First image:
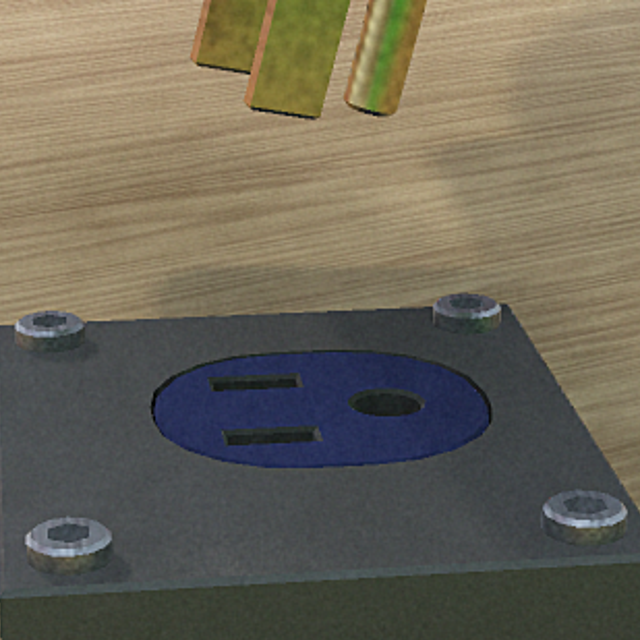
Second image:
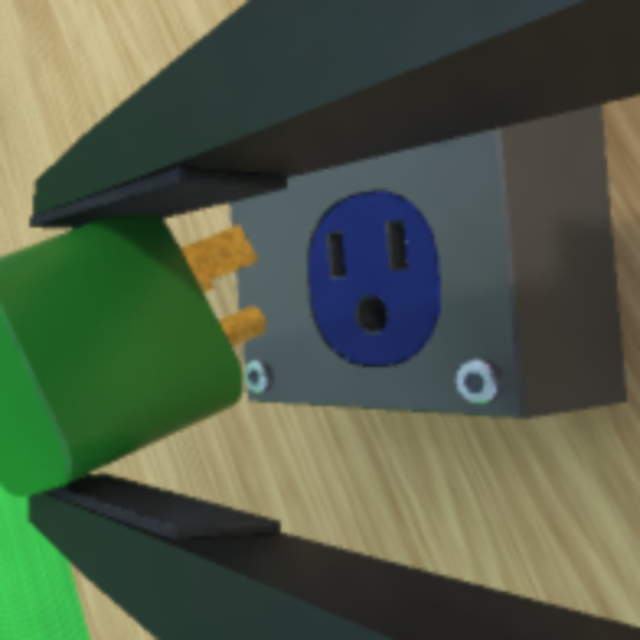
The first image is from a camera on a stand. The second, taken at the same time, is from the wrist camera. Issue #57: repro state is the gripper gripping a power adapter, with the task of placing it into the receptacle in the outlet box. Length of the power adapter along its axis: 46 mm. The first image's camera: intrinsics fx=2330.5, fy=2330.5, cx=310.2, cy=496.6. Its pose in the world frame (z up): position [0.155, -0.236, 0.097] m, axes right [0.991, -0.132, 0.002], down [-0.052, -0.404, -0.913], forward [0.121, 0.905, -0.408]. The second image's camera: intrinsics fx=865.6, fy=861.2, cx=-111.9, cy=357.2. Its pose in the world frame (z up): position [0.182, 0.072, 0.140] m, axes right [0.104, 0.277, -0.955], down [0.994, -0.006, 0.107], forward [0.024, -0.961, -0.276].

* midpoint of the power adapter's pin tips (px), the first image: [307, 100]
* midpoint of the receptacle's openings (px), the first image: [321, 405]
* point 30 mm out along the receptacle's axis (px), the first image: [322, 69]
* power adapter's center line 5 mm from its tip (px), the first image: [322, 42]
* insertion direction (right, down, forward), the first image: [0.00, 0.91, 0.41]
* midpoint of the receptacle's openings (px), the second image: [367, 280]
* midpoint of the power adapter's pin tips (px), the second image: [240, 286]
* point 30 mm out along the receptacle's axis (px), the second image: [217, 295]
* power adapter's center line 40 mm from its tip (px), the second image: [25, 376]
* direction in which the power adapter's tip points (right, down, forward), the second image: [0.90, -0.35, 0.27]
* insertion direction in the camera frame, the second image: [0.96, -0.11, 0.28]
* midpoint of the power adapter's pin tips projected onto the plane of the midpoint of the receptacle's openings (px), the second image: [375, 273]
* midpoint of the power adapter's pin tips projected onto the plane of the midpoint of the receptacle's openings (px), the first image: [306, 398]
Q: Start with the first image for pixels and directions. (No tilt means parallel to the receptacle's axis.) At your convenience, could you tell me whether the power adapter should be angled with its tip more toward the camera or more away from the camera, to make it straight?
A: Away
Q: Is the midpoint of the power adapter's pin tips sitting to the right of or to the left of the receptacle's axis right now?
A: left
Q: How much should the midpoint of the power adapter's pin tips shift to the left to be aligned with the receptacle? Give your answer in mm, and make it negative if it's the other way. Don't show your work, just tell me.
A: -1.3
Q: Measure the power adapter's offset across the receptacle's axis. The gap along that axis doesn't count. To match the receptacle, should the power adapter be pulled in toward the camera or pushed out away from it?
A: Pulled in
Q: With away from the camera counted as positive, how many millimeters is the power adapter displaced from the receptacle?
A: 1.6 mm
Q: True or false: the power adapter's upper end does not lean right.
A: false
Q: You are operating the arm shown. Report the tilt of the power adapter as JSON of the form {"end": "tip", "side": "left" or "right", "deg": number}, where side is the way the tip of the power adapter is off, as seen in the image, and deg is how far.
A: {"end": "tip", "side": "left", "deg": 14}
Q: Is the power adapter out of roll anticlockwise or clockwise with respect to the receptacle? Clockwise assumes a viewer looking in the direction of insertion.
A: anticlockwise
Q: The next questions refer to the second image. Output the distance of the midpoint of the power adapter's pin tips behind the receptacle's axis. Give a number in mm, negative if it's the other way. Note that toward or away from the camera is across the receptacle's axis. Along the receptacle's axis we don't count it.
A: -1.7
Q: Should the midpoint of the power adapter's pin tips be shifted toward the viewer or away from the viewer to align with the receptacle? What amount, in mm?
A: away, 1.7 mm
